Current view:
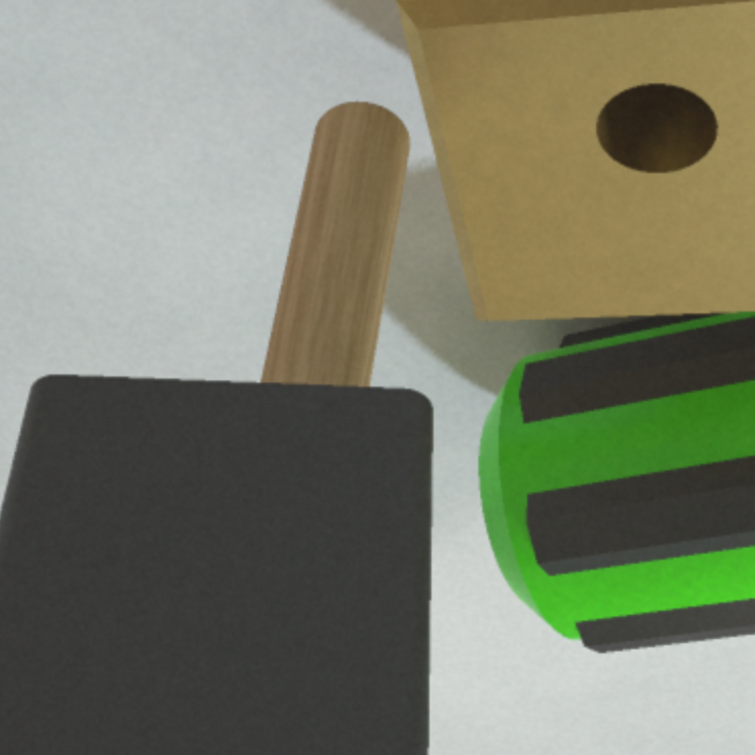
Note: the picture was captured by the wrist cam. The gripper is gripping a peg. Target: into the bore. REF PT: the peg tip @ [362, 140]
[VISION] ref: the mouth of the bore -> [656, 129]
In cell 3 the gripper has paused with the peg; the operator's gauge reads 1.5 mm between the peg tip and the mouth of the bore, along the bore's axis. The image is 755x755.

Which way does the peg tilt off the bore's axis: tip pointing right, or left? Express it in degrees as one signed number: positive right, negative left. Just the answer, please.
-1
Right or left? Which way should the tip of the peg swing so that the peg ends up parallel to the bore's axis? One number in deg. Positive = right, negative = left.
+1
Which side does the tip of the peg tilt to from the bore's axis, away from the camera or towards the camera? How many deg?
Away, 4 degrees
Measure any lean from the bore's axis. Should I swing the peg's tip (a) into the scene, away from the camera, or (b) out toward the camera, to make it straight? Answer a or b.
b
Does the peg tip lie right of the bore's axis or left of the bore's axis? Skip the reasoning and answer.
Left
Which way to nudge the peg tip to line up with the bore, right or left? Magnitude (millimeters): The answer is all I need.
Right, 16.4 mm
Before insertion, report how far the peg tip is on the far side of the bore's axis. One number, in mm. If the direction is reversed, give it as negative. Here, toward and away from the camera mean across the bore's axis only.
+2.4
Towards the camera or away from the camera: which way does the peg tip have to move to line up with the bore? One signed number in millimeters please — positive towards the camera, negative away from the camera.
+2.4
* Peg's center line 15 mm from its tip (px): [326, 325]
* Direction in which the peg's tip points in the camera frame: [0.15, -0.79, 0.60]
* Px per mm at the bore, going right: 17.9
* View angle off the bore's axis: 43 degrees
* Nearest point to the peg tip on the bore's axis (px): [654, 148]
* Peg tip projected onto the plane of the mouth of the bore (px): [366, 121]
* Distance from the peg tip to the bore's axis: 16.6 mm
